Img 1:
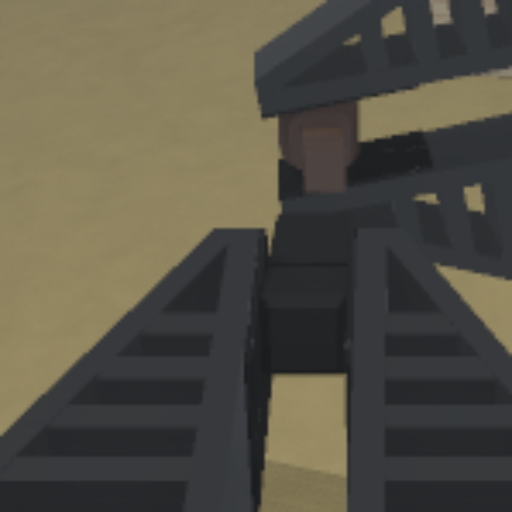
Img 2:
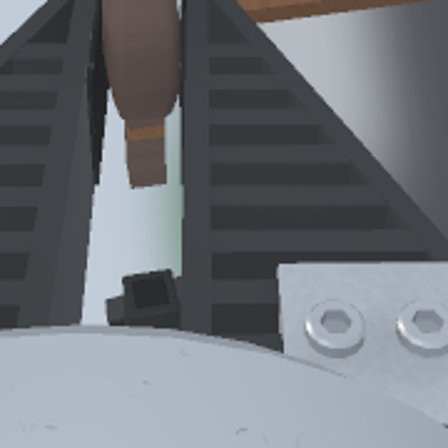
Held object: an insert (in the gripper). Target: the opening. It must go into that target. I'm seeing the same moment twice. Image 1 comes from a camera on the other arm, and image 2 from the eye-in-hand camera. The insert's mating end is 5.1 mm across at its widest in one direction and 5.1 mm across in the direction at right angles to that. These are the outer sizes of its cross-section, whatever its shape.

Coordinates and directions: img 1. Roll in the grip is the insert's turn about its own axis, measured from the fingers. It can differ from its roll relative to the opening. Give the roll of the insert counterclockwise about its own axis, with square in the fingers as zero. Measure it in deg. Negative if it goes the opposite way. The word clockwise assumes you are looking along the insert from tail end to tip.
11
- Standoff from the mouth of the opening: 27 mm
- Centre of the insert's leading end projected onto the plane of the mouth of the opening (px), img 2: (150, 291)
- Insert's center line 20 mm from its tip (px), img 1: (319, 129)
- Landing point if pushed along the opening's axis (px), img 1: (315, 248)
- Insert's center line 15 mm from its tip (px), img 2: (143, 93)
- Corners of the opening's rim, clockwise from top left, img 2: (131, 280), (164, 274), (170, 303), (136, 308)
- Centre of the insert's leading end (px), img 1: (324, 172)
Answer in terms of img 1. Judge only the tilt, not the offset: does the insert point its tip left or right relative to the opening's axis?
Right
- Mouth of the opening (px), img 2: (150, 291)
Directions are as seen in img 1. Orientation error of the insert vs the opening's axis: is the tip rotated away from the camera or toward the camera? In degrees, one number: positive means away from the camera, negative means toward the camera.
-1
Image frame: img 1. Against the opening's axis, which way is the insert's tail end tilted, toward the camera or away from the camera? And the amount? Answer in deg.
1 deg away
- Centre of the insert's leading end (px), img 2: (146, 174)
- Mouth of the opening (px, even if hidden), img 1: (315, 248)
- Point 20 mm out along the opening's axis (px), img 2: (147, 206)
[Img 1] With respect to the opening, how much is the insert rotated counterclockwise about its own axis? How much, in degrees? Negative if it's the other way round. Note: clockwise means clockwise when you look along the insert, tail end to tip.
0
